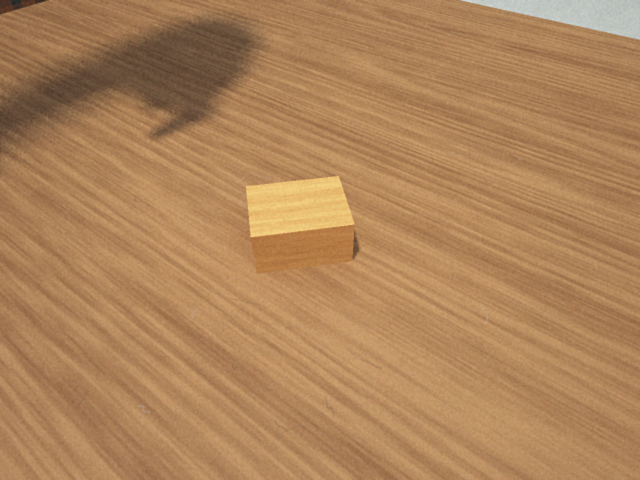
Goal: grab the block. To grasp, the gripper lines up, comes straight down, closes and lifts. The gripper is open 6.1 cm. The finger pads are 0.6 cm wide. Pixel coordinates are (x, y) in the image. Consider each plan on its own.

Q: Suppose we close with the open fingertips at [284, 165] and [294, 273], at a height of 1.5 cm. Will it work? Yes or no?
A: Yes

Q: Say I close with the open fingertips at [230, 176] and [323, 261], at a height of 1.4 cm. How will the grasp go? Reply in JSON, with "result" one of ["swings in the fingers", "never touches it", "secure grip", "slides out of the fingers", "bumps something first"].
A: {"result": "secure grip"}

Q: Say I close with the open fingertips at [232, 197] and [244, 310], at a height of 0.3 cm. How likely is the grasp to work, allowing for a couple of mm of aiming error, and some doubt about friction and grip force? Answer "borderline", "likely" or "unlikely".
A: unlikely
